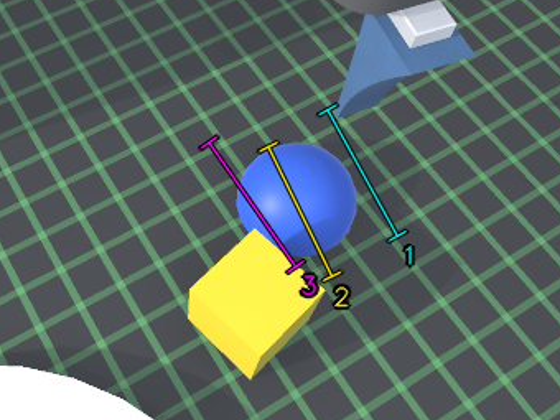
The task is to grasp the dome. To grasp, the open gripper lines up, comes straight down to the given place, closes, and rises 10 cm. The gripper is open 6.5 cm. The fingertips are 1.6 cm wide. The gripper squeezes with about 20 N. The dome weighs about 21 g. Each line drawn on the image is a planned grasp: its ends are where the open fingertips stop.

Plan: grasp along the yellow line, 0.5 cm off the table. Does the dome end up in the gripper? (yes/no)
yes
